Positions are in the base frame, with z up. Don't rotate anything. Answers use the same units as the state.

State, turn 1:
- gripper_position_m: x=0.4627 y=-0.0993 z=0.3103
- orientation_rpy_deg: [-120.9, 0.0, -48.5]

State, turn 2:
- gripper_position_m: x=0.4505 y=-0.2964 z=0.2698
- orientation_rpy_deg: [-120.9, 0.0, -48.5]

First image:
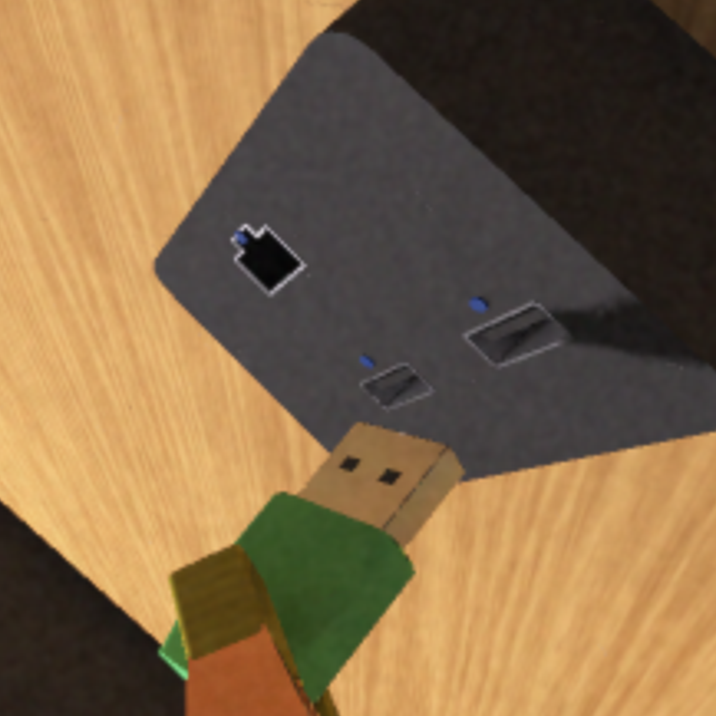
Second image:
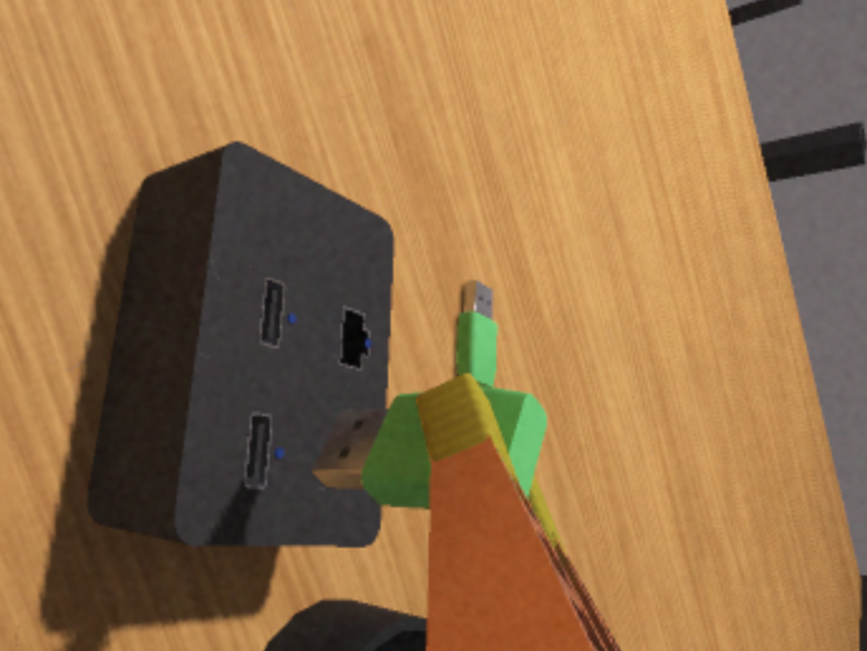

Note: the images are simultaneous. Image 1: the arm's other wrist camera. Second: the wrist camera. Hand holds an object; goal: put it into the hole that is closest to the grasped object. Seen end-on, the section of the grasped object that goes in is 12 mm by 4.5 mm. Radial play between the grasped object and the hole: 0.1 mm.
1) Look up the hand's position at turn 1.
x=0.4627 y=-0.0993 z=0.3103
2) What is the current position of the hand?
x=0.4505 y=-0.2964 z=0.2698
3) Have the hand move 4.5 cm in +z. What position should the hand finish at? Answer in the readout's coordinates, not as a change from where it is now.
x=0.4505 y=-0.2964 z=0.3148
